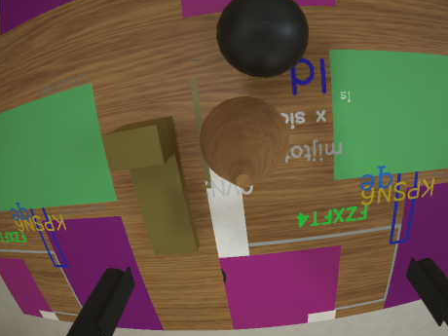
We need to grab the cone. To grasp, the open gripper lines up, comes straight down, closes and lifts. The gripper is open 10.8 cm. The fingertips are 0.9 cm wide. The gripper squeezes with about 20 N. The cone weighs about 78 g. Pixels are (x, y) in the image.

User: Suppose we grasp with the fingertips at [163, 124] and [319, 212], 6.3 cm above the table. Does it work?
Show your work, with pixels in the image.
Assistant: Way in: clear.
The fingers overlap it by 2.4 cm from their tips.
Width at the pads: 2.4 cm
Once gripped, the pads press on it about 20° from head-on.
Weight: about 78 g
Center of mass: [244, 149], 0.2 cm horizontally from the middle of where it's gripped
The pads can hold that.
Answer: Yes.
